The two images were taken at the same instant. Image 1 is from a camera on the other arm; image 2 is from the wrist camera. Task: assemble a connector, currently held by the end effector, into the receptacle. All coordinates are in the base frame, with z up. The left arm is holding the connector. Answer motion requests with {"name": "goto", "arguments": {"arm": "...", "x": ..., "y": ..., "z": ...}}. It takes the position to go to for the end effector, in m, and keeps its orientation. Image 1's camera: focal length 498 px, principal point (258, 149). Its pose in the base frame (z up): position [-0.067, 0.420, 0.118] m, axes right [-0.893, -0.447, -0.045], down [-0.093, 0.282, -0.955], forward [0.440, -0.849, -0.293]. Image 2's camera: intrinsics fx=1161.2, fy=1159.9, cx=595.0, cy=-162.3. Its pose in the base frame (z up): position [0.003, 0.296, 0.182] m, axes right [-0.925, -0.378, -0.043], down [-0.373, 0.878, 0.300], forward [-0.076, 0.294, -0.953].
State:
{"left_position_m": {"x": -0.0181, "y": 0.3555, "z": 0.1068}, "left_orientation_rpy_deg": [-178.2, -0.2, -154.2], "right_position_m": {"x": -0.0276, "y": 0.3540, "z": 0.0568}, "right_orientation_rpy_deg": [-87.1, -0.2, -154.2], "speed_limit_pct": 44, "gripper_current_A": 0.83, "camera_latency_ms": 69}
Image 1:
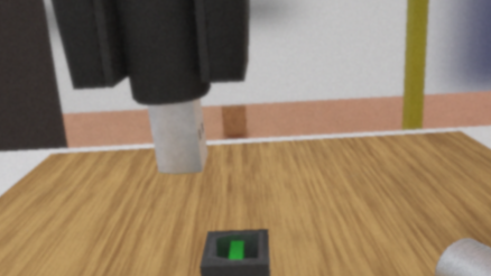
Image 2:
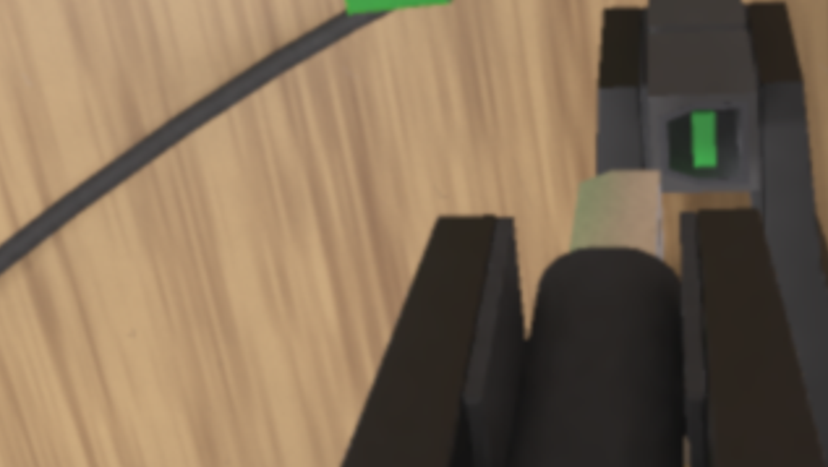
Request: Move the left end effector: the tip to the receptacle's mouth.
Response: {"name": "goto", "arguments": {"arm": "left", "x": -0.0265, "y": 0.3544, "z": 0.0928}}
